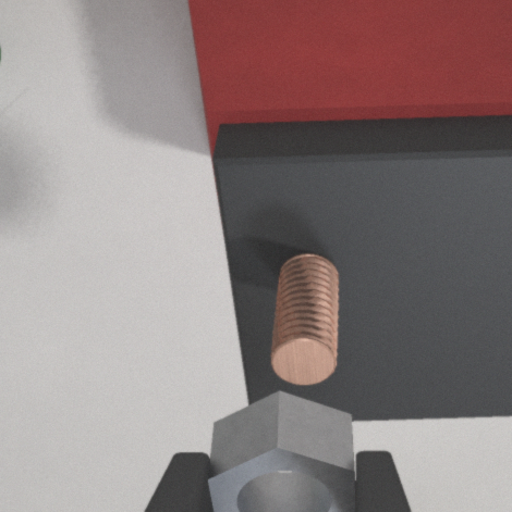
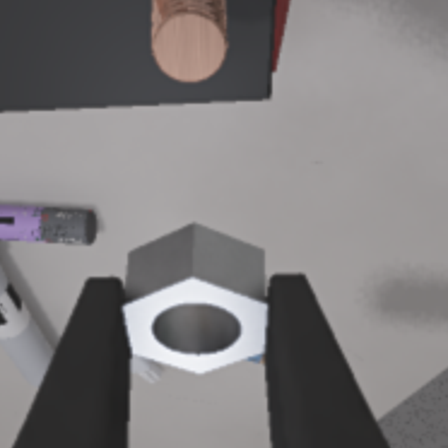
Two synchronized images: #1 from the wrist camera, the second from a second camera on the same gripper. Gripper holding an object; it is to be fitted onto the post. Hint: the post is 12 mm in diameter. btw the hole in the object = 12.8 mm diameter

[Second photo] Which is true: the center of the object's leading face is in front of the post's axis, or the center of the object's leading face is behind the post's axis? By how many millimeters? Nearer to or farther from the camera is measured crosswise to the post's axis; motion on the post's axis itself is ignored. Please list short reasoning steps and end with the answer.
The second photo: leading end at (197, 274), post at (189, 49)
The first photo: leading end at (285, 443), post at (303, 363)
Let g be the gap along the axis, d the offset away from the second photo's camera, and s the offset to the right in the second photo
s ≈ 0.5 mm
In the second photo it looks 30.2 mm out along the axis: 0.52 g + 0.85 d = 30.2
In the first photo it looks 11.4 mm out along the axis: 0.71 g - 0.7 d + 0.06 s = 11.4
Solving: g = 31.8 mm, d = 16.1 mm
Final answer: Behind, 16.1 mm
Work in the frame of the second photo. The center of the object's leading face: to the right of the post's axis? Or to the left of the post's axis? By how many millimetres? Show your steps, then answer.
Leading end at (197, 274), post at (189, 49)
Gap along the axis ≈ 32.0 mm
Pushed straight on, it lands at (194, 135)
Its miss has a component of 3.2 px to the right
Scale that way ≈ 6.07 px/mm
Offset = 3.2 / 6.07 = 0.5 mm
Final answer: Right, 0.5 mm
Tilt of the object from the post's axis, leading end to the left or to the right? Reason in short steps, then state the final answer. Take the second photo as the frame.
Leading end at (197, 274)
10 mm back along its center line: (196, 329)
If it were straight, that would be at (199, 329)
The difference has a component of 2.6 px to the left
At about 7.13 px/mm, that's 2.6 / 7.13 = 0.4 mm
Its tail end leans asin(0.4 / 10) = 2° that way, so its leading end points to the right
Final answer: Right
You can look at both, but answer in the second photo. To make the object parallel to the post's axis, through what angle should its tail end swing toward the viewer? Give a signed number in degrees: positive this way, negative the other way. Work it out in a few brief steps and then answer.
If it were straight, the object would be seen about 49° from end-on
It's seen about 49° from end-on
Its tail end leans 49 - 49 = 0°
Final answer: 0
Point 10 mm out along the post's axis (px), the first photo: (300, 405)
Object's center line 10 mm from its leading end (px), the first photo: (284, 500)
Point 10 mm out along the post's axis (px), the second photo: (190, 88)
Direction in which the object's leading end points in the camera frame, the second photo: [0.01, -0.84, 0.55]
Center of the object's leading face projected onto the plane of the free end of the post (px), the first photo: (297, 295)
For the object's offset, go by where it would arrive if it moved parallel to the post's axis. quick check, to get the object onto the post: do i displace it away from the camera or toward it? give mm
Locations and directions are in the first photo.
away from the camera, 15.8 mm
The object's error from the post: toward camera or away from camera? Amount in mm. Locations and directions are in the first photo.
Toward camera, 15.8 mm.
